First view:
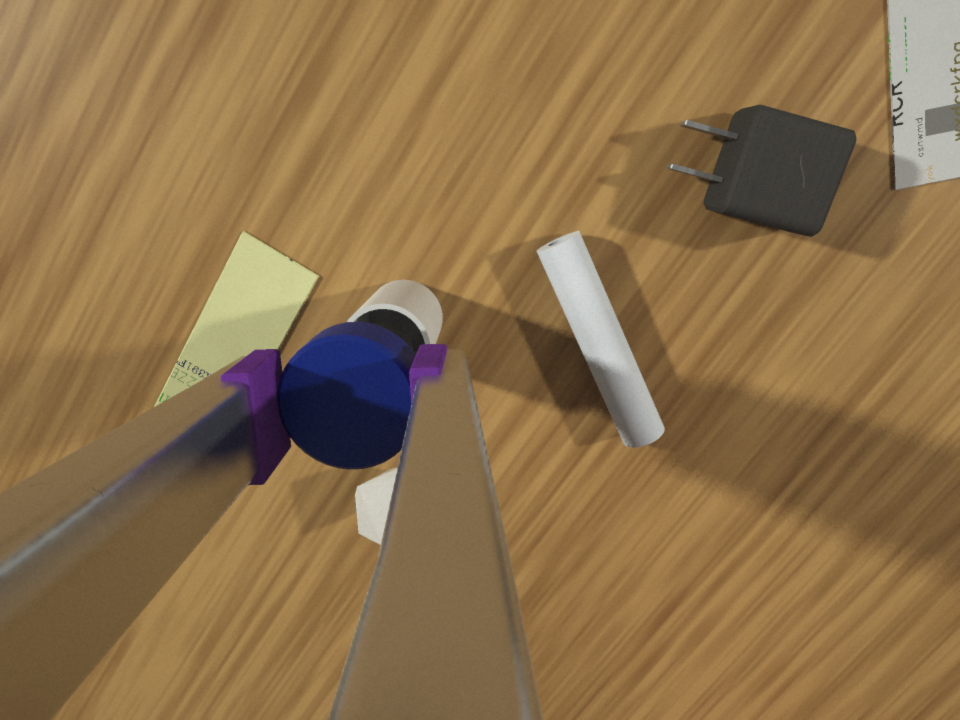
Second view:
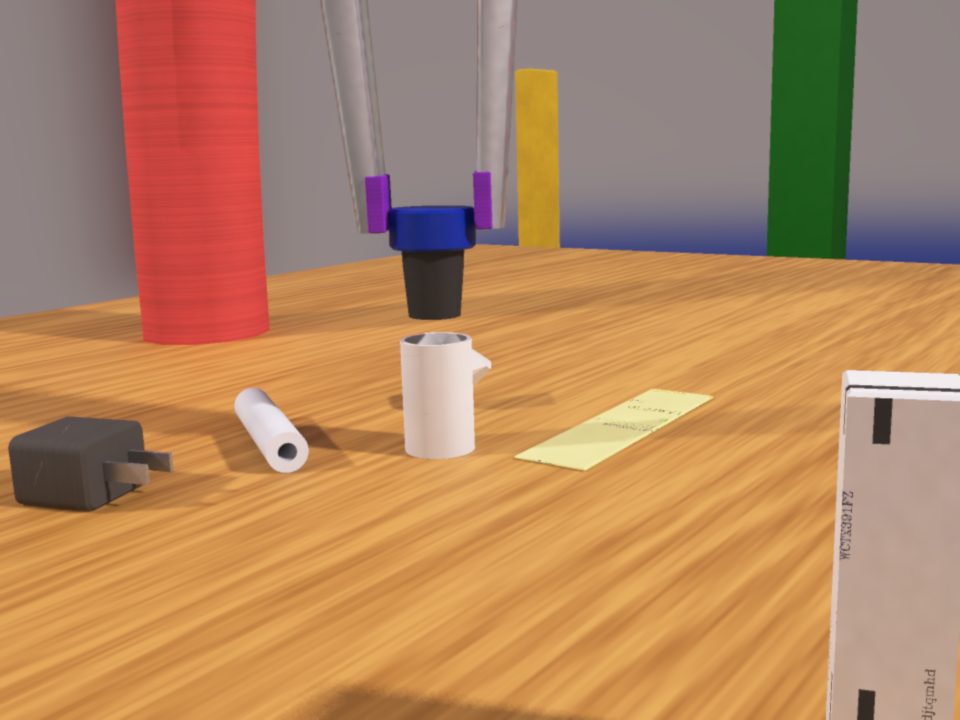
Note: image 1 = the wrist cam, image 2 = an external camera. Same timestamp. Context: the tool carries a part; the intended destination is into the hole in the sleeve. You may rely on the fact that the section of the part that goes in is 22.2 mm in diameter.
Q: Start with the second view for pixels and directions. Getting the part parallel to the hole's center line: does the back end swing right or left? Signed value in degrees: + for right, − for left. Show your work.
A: Leading end at (434, 315)
30 mm back along its center line: (432, 232)
If it were straight, that would be at (431, 232)
The difference has a component of 1.0 px right
At about 2.8 px/mm, that's 1.0 / 2.8 = 0.4 mm
Its back end leans asin(0.4 / 30) = 1° that way, so its leading end points left
=> -1
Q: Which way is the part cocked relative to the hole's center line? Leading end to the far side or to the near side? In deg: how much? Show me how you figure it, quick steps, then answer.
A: If it were straight, the part would be seen about 80° from end-on
It's seen about 81° from end-on
Its back end leans 81 - 80 = 1° to the far side, so its leading end points to the near side
=> 1 deg to the near side
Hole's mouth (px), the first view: (384, 348)
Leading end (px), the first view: (379, 356)
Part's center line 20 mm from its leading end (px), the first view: (364, 379)
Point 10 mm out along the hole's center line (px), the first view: (378, 358)
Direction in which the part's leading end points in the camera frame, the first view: [0.04, -0.28, 0.96]
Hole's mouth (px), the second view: (435, 338)
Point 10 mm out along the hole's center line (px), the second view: (434, 311)
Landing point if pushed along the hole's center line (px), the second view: (435, 339)
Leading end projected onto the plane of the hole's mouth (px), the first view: (384, 348)
